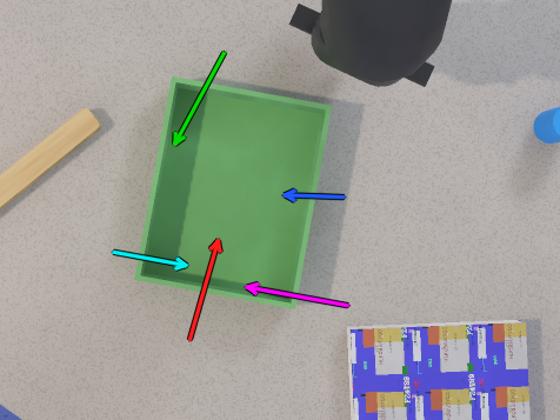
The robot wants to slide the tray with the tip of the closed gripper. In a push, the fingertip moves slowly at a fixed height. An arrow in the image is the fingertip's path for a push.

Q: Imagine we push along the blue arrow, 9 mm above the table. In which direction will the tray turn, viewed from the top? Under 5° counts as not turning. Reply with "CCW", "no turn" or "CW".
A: no turn

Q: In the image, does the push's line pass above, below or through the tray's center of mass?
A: Through it

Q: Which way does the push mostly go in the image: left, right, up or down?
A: left

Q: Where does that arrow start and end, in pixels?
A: From (343, 197) to (284, 195)
